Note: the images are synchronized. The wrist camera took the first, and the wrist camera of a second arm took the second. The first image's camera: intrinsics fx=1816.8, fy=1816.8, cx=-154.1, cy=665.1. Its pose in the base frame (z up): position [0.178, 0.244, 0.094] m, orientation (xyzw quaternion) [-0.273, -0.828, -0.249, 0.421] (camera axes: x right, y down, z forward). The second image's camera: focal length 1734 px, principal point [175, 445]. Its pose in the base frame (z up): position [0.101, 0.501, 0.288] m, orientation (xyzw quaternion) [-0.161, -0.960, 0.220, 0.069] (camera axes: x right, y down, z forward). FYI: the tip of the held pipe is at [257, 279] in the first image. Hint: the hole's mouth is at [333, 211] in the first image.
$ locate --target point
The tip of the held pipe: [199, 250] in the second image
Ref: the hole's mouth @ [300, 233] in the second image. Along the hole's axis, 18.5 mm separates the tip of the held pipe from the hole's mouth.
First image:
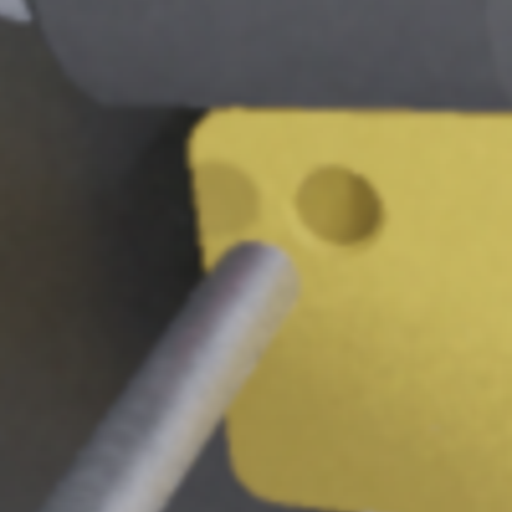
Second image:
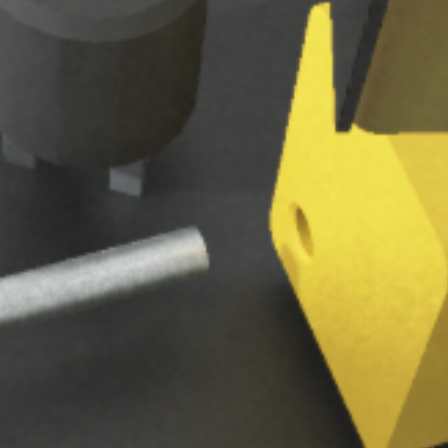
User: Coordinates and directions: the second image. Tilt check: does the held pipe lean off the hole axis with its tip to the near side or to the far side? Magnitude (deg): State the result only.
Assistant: 0°

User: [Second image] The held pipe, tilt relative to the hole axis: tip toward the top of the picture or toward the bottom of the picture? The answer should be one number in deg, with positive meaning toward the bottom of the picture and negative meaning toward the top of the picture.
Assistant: 0

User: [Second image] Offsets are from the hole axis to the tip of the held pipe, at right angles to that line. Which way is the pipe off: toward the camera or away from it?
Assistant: Away from the camera, 2.6 mm.

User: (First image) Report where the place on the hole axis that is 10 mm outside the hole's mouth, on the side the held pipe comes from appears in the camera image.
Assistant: [301, 260]

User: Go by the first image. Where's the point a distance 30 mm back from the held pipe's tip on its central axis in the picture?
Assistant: [141, 450]

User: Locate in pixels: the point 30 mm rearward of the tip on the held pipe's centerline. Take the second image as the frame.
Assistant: [41, 294]

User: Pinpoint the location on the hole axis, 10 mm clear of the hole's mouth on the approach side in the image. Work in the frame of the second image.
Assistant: [249, 247]

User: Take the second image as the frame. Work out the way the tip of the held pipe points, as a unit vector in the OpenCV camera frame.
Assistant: [0.94, -0.28, 0.20]

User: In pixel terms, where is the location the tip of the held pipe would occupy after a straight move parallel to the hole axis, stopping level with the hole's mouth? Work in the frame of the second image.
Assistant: [294, 225]

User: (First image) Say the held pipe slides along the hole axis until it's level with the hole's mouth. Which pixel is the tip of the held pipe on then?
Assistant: [319, 188]

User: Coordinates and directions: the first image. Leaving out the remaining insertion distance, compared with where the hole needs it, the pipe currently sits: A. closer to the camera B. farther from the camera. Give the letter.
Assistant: A
